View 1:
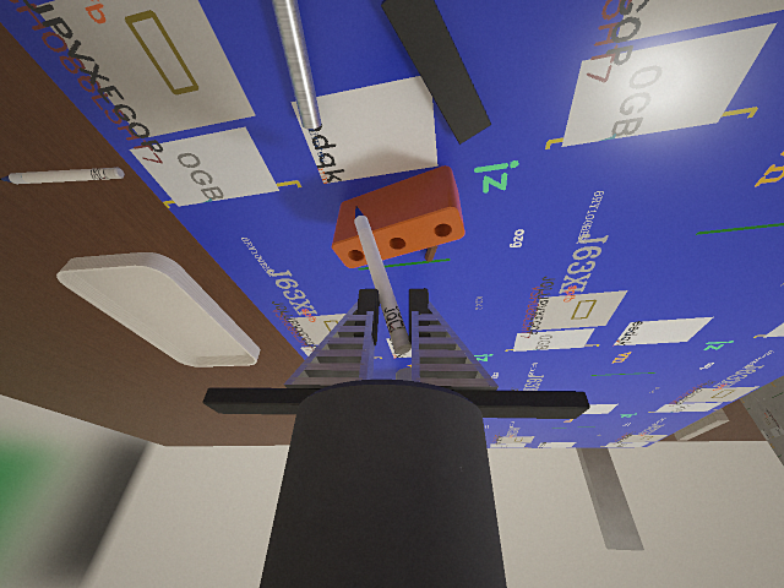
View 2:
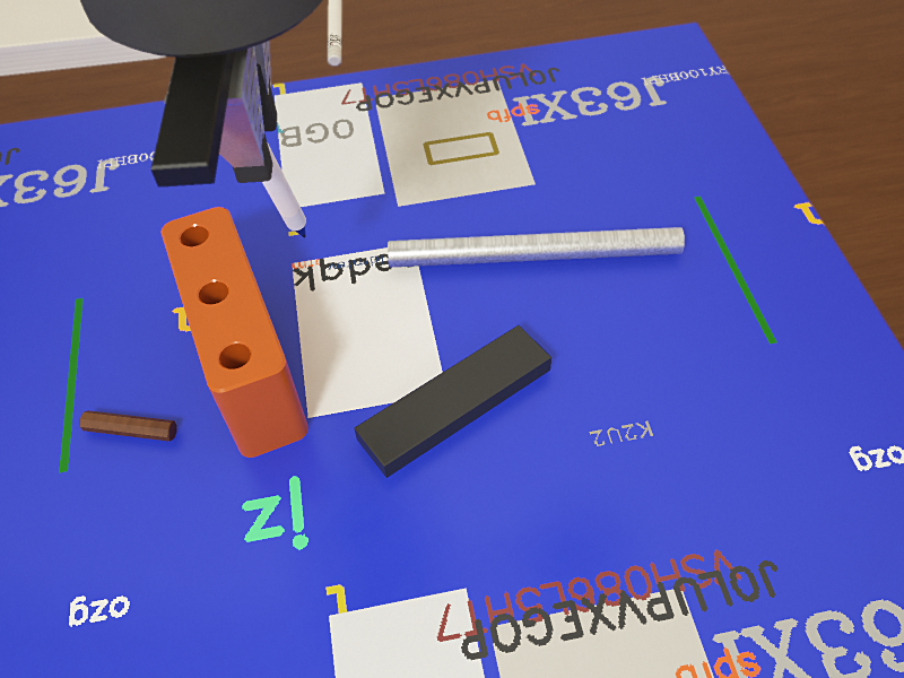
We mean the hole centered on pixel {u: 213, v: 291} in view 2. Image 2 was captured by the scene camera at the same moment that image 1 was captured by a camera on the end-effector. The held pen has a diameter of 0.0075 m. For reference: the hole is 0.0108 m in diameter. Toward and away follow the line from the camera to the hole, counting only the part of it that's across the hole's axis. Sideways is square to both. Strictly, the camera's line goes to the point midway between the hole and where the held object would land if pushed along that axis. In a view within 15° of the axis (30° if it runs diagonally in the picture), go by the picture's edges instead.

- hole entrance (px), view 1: (397,244)
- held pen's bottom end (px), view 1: (356,206)
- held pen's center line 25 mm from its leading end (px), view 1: (365,235)
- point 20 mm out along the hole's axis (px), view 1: (396,266)
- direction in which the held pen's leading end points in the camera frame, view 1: [-0.27, -0.78, 0.57]
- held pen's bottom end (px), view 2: (304,236)
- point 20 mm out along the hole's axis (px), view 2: (198,255)
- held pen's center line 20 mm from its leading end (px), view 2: (291,212)
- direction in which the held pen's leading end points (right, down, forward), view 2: [0.07, 0.32, 0.94]
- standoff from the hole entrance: 2.3 mm
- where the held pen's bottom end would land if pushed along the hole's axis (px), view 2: (305,240)
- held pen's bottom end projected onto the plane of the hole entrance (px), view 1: (356,203)

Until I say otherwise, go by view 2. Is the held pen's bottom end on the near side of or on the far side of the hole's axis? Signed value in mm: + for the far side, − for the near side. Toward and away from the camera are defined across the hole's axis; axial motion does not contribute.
11.6

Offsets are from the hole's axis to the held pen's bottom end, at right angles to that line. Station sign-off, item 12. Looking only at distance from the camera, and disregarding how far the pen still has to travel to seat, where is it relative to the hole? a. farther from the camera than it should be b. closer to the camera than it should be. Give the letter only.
a

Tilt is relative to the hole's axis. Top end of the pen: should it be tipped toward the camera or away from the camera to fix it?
away

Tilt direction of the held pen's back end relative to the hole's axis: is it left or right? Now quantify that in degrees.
8.2 deg left

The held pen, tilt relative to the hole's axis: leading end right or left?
right

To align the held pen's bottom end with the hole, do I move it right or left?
left

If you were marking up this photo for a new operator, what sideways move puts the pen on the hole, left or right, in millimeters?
Left, 38.0 mm

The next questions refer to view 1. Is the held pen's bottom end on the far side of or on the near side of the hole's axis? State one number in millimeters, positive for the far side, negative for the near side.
-28.8

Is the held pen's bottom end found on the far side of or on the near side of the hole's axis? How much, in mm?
28.8 mm to the near side
